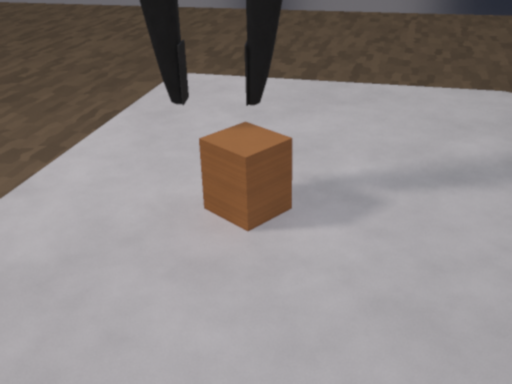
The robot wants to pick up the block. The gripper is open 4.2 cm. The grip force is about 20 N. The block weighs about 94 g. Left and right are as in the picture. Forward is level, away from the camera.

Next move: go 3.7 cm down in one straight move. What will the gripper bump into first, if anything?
The block
